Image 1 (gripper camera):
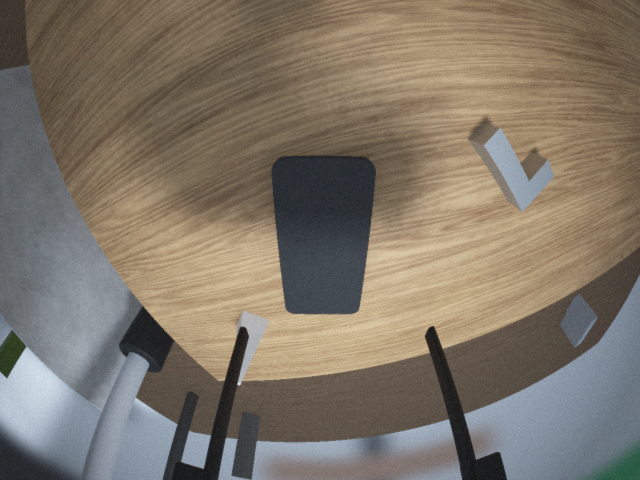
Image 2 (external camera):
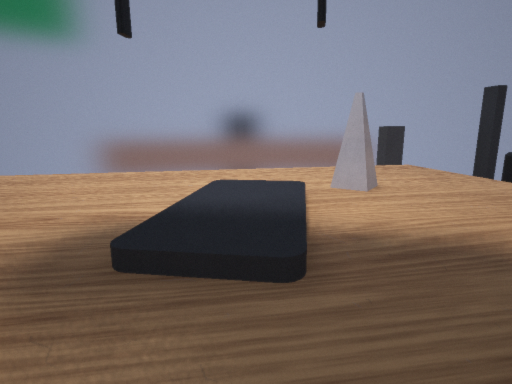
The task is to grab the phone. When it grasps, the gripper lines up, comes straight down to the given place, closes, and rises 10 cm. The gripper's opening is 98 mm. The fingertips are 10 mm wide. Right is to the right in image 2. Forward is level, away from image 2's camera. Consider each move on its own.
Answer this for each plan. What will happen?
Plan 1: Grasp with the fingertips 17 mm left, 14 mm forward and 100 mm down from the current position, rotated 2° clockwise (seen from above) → A finger hits the phone on the way in.
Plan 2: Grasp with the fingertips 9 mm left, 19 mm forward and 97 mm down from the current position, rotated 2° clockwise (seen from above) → A finger hits the phone on the way in.
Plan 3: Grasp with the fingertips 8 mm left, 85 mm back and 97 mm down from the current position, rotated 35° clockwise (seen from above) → A finger catches its edge, and pushes it aside.
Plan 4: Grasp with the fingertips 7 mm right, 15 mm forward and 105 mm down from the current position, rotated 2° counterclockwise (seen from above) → A finger hits the table on the way in.
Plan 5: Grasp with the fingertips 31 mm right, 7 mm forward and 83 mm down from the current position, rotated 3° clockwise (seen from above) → The fingers miss it, and close on air.
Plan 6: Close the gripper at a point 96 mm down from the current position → It's held firmly, and lifts cleanly.
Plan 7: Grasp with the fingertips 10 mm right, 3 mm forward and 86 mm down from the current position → The fingers miss it, and close on air.
